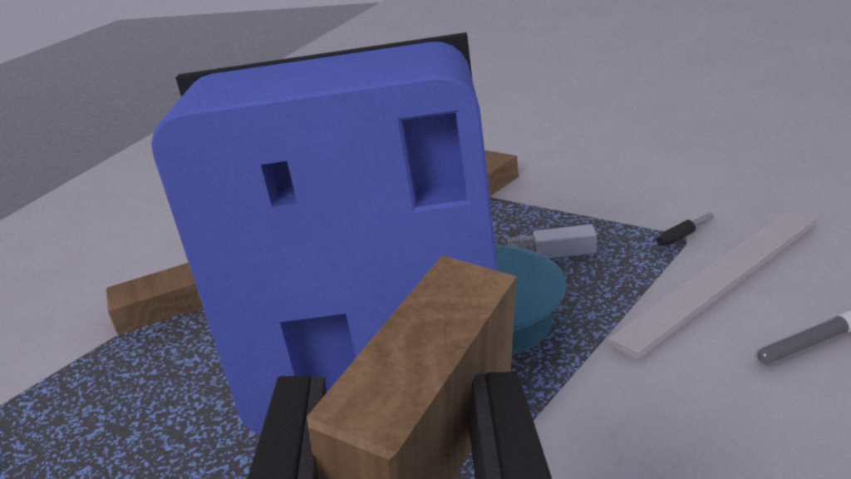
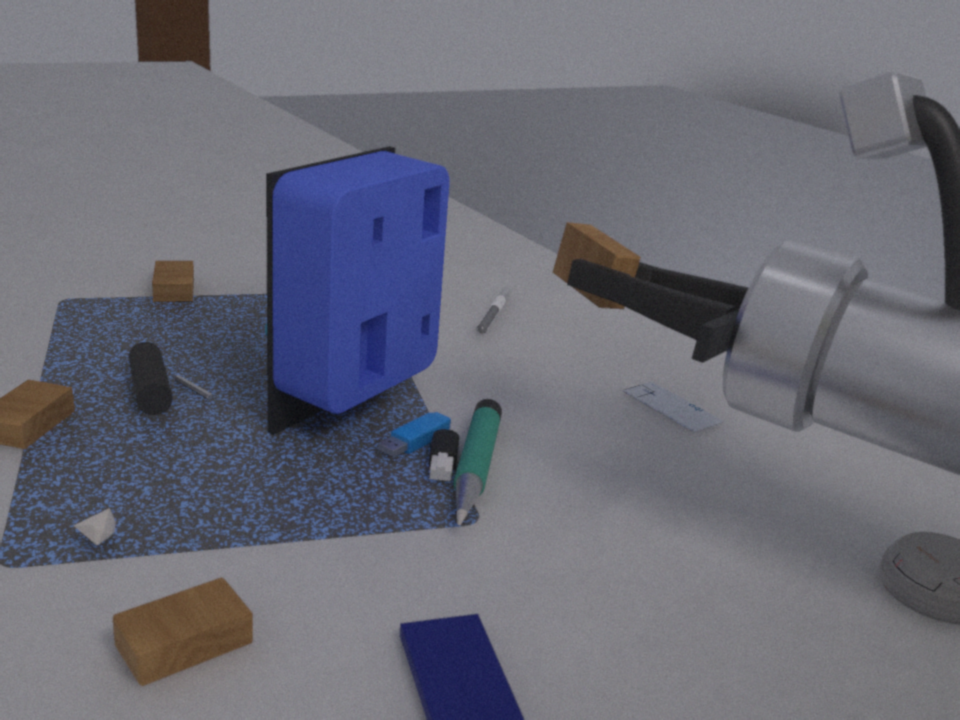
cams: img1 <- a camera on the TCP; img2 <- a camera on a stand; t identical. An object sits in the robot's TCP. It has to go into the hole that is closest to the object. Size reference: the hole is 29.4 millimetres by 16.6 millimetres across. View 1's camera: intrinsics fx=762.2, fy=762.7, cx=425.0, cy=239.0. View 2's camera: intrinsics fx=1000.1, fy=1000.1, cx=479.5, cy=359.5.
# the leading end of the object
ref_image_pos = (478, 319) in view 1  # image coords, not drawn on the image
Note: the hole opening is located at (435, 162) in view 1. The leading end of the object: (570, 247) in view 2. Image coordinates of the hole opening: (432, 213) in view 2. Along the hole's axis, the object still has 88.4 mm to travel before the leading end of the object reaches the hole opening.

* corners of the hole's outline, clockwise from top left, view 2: (425, 190), (443, 185), (439, 234), (422, 240)
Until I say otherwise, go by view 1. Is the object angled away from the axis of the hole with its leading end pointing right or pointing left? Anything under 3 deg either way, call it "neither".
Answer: right
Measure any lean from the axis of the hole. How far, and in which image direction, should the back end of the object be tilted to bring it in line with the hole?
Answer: 29° to the right
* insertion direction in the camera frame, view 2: [-0.82, -0.30, 0.48]
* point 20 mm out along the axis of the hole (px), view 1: (437, 189)
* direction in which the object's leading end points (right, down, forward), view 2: [-0.44, -0.45, 0.78]
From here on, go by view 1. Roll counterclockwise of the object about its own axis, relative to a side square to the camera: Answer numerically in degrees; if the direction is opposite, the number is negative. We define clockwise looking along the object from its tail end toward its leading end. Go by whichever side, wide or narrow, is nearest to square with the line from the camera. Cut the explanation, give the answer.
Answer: 25
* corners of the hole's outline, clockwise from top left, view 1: (401, 121), (456, 113), (467, 201), (415, 208)
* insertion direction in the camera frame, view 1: [-0.02, -0.47, 0.88]
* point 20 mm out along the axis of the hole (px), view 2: (460, 221)
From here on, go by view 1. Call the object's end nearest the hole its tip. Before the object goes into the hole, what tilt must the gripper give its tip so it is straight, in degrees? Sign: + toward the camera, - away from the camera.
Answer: -3°
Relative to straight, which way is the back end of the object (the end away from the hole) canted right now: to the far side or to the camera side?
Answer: Far side
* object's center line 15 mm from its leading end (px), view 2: (585, 258)
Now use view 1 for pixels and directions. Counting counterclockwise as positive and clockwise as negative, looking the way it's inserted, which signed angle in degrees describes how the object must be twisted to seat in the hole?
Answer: 8°
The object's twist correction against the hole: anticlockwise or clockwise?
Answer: The twist correction is anticlockwise.
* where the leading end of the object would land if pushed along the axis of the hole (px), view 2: (439, 210)
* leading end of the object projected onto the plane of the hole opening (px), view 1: (455, 159)
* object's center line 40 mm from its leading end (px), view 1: (383, 457)
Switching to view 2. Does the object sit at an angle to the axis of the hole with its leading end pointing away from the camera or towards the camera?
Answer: away
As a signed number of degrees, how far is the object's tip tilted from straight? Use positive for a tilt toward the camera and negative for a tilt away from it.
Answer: -27°
